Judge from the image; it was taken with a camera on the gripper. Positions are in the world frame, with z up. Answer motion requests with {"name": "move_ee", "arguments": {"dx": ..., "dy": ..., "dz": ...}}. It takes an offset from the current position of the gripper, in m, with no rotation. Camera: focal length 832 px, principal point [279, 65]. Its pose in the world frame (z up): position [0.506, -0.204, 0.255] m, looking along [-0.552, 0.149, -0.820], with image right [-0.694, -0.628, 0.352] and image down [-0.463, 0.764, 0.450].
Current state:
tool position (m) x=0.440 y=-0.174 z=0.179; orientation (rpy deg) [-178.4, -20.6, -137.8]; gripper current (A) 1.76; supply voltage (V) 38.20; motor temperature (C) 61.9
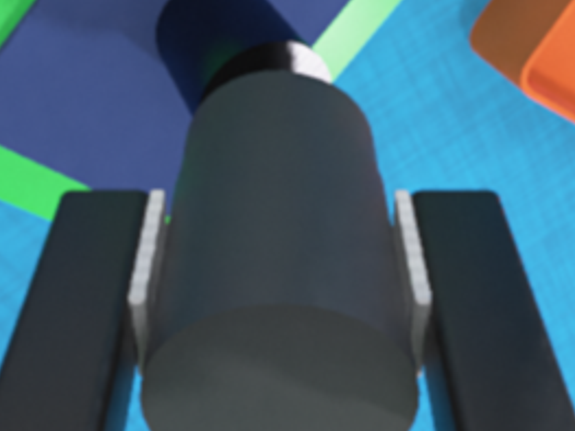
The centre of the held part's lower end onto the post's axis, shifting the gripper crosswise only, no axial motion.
{"name": "move_ee", "arguments": {"dx": 0.000, "dy": -0.002, "dz": 0.000}}
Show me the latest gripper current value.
1.76 A
